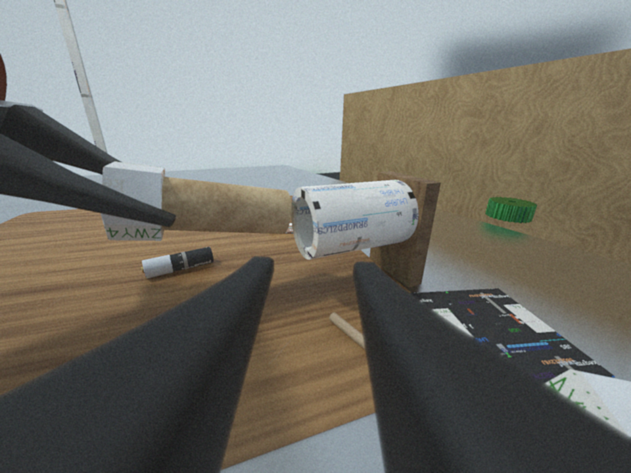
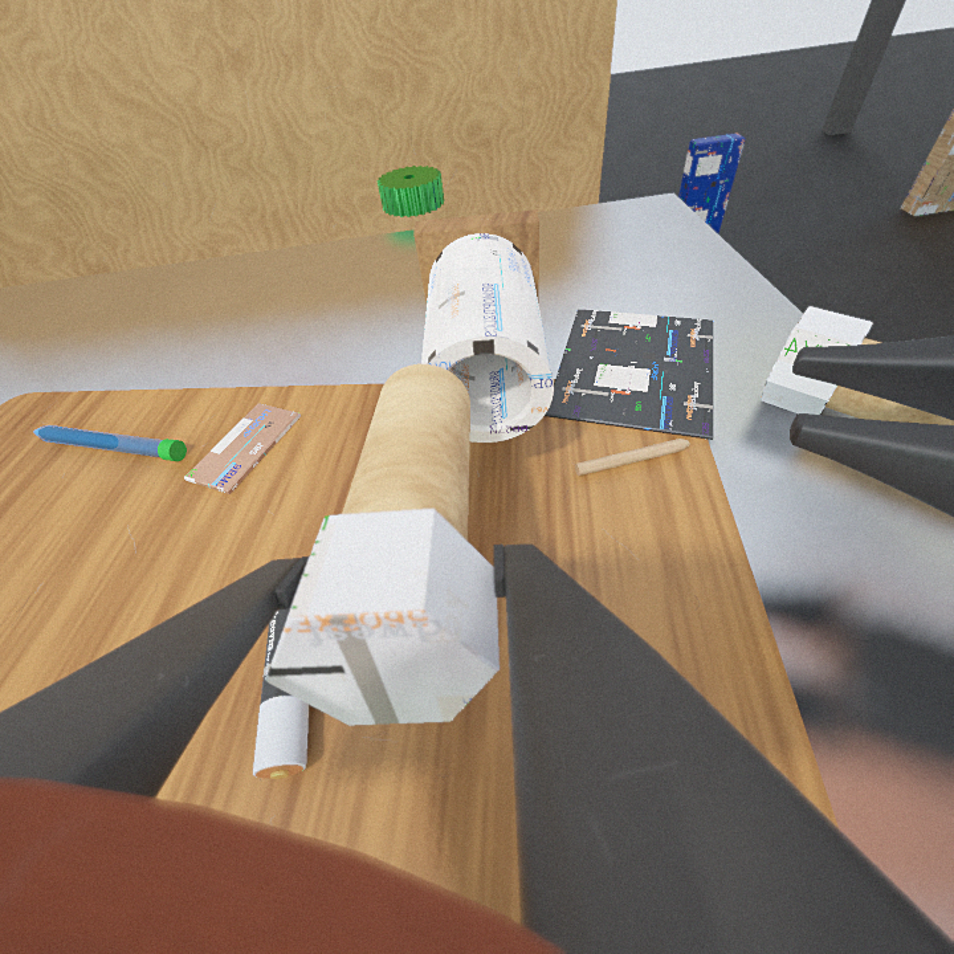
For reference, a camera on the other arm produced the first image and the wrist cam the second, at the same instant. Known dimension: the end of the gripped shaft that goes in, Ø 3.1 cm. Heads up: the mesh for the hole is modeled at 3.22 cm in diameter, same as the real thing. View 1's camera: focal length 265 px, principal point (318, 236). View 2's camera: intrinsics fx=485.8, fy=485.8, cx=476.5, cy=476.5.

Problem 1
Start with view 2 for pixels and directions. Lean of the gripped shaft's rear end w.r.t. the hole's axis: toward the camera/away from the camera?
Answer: Toward

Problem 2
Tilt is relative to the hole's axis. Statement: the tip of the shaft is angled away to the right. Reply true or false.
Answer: true

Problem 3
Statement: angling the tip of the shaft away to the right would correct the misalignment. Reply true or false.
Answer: false

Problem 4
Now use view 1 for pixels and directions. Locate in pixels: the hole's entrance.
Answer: (302, 223)

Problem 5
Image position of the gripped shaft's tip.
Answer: (283, 212)

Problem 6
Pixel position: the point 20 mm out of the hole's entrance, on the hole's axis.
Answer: (273, 227)

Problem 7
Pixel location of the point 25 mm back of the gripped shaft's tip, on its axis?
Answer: (247, 209)

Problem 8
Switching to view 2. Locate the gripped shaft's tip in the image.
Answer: (425, 405)

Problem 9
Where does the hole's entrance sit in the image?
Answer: (486, 395)

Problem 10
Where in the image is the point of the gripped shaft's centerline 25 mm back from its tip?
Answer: (418, 448)

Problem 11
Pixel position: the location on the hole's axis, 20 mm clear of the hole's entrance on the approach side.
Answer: (488, 434)

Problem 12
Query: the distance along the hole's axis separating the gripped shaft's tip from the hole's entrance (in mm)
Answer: 6.4

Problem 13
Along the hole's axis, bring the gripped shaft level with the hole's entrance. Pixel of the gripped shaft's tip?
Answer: (426, 393)

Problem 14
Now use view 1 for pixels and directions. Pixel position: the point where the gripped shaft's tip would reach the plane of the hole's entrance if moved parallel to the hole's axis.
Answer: (292, 211)

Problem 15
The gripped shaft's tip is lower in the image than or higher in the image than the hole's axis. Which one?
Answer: Higher

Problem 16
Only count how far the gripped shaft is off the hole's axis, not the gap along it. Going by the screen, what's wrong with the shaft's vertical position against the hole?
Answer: It's high
